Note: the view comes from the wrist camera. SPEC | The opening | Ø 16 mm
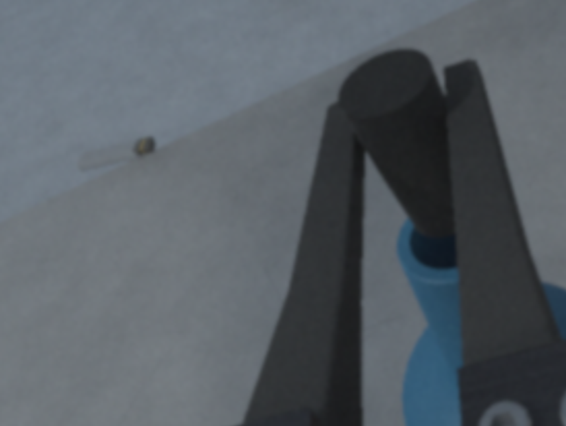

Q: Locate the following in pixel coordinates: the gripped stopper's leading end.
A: (446,206)
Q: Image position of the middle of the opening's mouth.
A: (451,232)
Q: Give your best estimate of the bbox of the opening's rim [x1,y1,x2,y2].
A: [409, 198, 493, 269]
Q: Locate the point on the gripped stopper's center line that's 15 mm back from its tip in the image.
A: (415,145)
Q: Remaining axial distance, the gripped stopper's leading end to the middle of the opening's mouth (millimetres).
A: 9 mm
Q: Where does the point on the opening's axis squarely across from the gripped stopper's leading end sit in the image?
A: (437,198)
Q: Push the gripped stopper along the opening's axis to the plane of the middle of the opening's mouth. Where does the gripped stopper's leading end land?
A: (459,240)
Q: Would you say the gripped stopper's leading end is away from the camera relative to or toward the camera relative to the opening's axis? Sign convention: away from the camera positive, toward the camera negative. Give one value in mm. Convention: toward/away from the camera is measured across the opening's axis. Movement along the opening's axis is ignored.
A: -3
